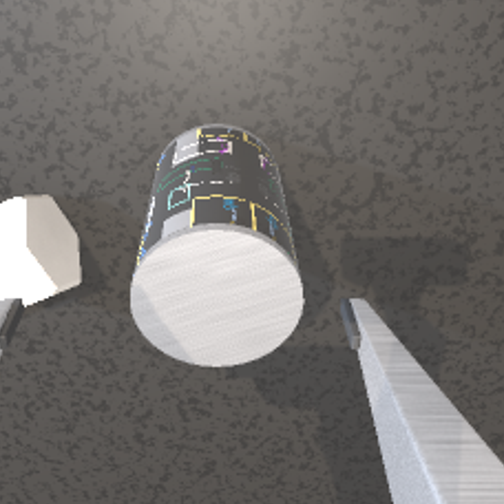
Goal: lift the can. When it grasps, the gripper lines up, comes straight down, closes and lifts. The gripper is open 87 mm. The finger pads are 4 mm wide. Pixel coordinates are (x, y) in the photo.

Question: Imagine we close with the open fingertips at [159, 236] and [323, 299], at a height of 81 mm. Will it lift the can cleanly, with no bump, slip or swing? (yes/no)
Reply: no
